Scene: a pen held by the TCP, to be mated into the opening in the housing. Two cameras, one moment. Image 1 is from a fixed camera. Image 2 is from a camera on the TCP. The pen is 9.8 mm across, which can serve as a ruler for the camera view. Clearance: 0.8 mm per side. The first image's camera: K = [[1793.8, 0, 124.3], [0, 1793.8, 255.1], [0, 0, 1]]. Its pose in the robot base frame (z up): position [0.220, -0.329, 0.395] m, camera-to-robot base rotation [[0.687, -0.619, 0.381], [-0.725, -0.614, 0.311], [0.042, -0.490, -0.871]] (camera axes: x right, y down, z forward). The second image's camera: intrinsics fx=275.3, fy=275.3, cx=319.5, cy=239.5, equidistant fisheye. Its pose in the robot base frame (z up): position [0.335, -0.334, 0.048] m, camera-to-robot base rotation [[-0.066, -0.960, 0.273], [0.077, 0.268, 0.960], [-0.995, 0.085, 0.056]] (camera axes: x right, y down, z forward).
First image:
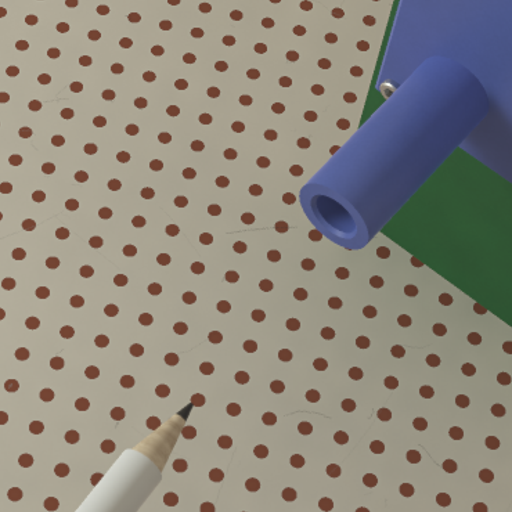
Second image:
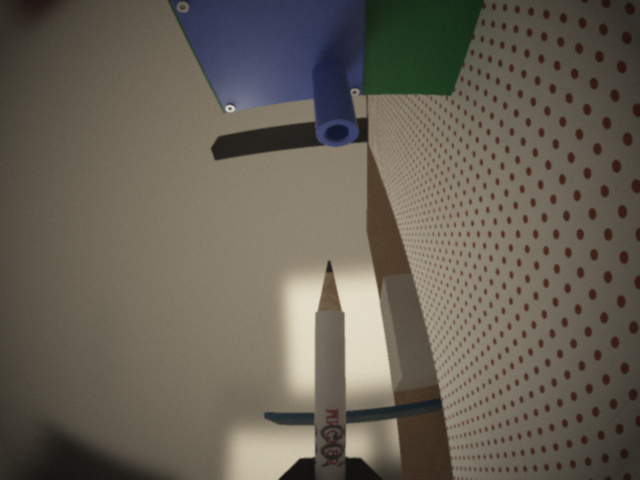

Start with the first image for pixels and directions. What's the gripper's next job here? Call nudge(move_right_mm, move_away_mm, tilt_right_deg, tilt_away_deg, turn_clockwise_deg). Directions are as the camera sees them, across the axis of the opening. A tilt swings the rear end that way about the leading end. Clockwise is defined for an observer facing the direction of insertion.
nudge(-5.5, 9.9, -4, 4, 0)
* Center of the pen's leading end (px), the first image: [191, 404]
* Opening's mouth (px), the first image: [333, 216]
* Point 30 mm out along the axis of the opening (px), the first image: [251, 302]
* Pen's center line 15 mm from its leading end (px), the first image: [150, 455]
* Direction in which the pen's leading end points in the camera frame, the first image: [0.58, -0.67, 0.47]
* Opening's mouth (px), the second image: [337, 133]
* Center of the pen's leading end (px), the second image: [329, 261]
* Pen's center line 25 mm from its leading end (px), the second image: [329, 334]
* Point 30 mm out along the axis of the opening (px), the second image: [344, 189]
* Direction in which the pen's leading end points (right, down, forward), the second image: [0.00, -0.92, 0.40]
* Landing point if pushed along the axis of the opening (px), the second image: [318, 124]
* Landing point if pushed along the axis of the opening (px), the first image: [366, 217]
